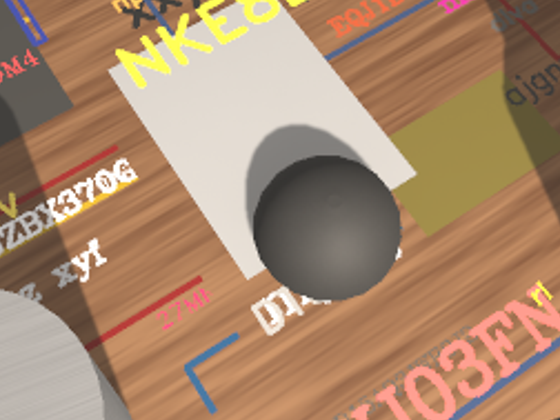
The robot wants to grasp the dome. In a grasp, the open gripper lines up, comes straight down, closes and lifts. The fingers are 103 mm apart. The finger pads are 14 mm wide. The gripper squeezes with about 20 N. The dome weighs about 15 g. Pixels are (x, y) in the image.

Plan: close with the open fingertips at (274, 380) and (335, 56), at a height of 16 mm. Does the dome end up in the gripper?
No.
